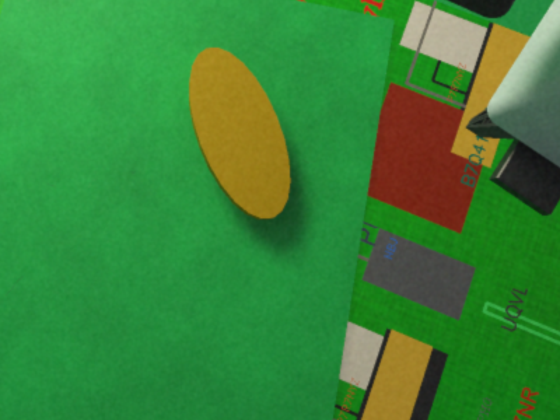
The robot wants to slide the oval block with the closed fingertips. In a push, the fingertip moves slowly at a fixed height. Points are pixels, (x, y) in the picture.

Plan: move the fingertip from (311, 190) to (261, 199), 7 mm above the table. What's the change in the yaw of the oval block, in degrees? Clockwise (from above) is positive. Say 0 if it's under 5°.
16
